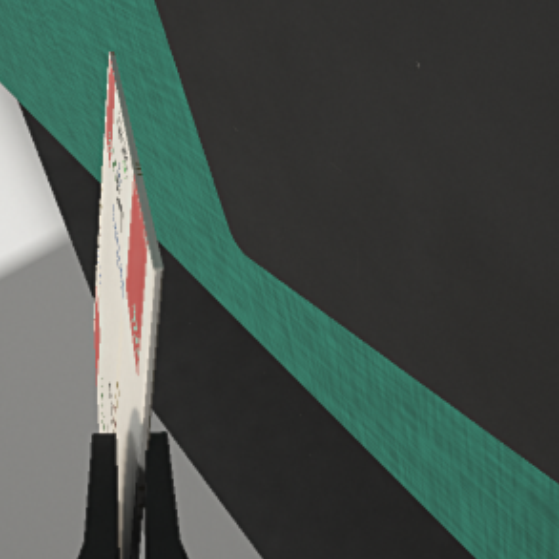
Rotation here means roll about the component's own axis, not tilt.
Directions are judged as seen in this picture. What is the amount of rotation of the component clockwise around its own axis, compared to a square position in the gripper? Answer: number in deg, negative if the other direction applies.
5
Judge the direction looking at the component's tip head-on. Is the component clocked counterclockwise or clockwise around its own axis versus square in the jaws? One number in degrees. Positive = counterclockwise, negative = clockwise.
5
